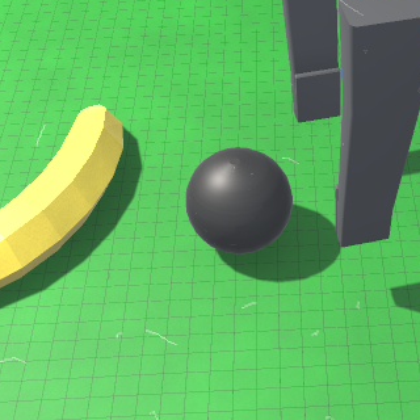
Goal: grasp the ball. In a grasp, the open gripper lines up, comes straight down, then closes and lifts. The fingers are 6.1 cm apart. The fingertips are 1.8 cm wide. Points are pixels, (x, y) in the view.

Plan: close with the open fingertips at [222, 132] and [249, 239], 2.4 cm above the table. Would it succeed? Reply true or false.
true
